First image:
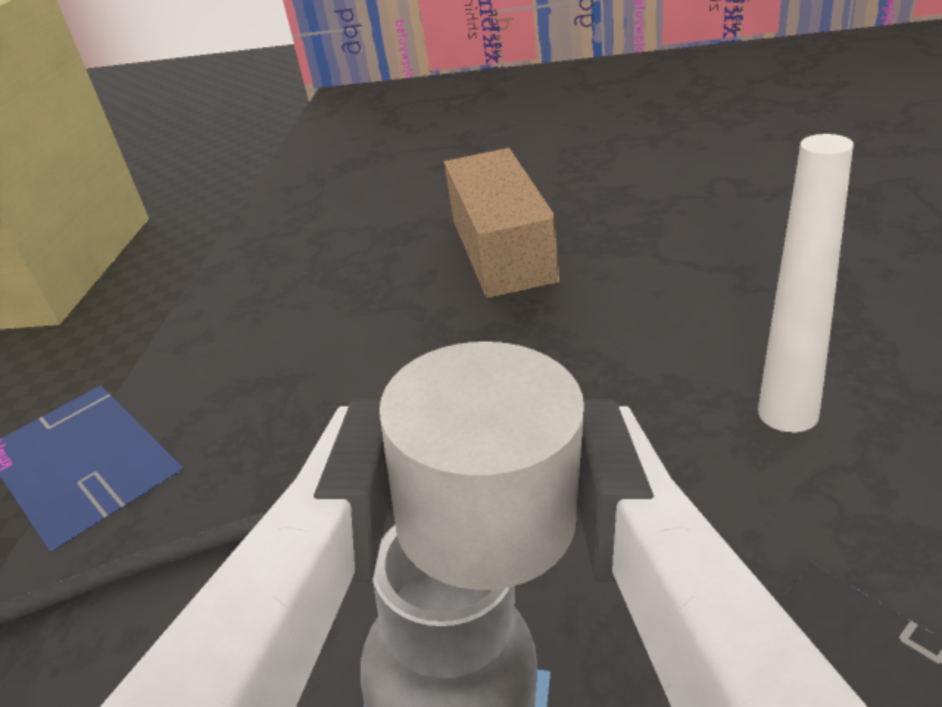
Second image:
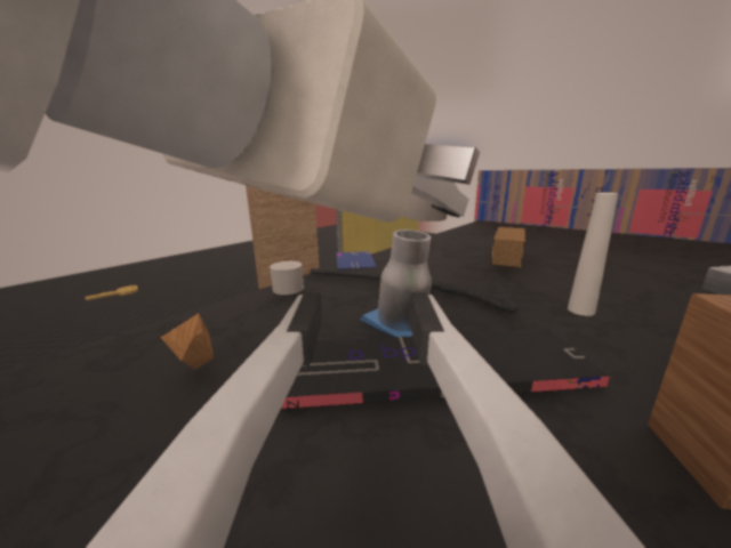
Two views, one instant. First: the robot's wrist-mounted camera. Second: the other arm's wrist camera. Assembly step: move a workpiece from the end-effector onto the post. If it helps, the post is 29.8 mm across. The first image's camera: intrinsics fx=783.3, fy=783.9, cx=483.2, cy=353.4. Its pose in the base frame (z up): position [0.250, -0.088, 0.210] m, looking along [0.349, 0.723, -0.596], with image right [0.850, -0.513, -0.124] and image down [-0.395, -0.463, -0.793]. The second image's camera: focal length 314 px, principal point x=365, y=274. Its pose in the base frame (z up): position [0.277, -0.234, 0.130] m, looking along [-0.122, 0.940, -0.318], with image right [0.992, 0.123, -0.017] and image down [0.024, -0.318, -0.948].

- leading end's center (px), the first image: x=485, y=515
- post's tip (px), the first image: x=444, y=560
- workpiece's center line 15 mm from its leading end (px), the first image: x=483, y=459
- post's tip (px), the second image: x=412, y=234
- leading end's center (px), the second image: x=423, y=216
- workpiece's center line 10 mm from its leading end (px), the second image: x=425, y=202
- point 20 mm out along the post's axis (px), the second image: x=415, y=209
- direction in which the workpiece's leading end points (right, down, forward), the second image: [-0.06, 0.92, 0.38]
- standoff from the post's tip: 16.9 mm
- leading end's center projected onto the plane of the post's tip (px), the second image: x=420, y=238
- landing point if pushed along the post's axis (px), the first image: x=485, y=569
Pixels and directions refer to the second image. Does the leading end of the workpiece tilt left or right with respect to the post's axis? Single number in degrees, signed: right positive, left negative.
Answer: +1
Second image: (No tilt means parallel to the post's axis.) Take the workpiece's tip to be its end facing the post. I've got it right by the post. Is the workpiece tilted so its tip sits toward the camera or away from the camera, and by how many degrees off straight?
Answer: Tip toward the camera, 2°
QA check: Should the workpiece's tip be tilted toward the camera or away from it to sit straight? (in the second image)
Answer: The tip should be tilted 2° away from the camera.
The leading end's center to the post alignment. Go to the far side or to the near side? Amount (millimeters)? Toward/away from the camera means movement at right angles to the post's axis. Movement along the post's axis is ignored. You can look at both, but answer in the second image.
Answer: 6.1 mm to the far side
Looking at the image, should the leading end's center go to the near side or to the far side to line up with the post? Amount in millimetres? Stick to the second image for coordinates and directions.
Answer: 6.1 mm to the far side
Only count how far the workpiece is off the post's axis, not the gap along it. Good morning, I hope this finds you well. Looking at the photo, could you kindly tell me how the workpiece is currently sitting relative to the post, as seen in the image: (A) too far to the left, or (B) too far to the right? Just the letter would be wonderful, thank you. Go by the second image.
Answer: B
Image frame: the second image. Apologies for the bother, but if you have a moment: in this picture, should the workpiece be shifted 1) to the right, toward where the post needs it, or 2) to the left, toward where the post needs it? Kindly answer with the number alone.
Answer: 2
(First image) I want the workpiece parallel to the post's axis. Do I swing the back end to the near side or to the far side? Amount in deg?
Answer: 1° to the near side
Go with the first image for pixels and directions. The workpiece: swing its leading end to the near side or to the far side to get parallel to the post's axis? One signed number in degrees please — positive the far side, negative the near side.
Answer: +1
